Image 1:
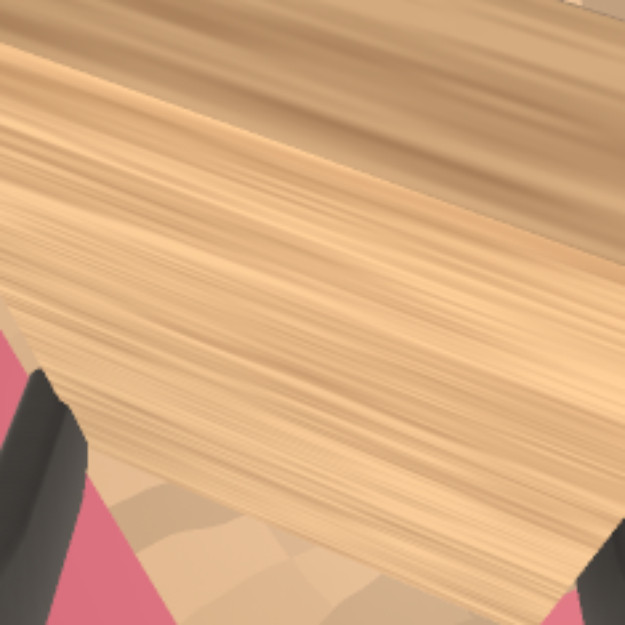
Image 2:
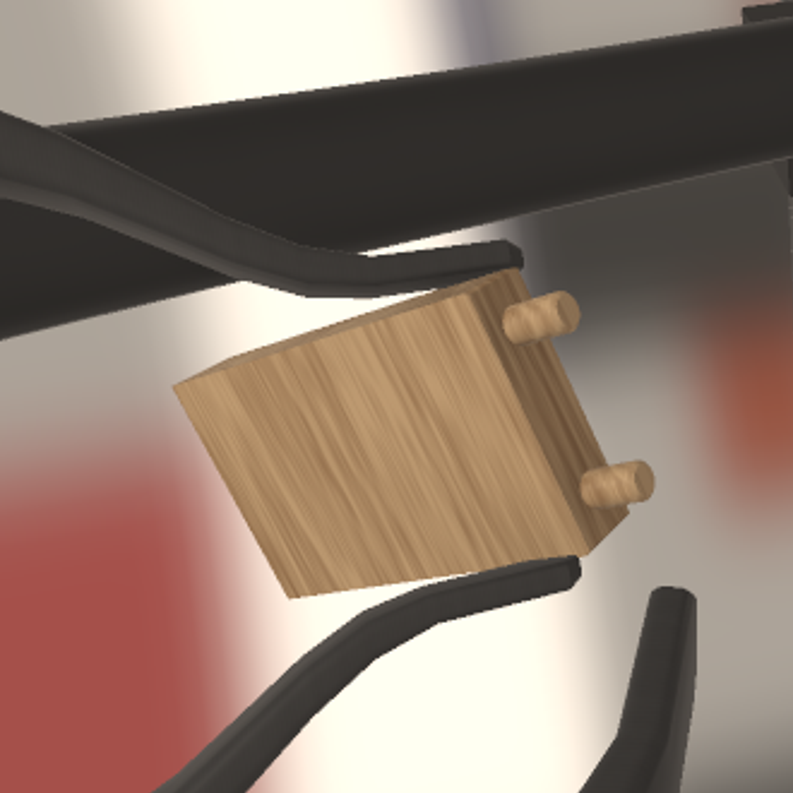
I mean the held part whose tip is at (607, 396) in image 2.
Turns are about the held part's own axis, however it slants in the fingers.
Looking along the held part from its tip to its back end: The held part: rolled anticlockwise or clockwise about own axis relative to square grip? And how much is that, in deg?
anticlockwise, 19.5°

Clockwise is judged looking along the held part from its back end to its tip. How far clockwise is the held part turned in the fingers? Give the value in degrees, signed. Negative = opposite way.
19.5
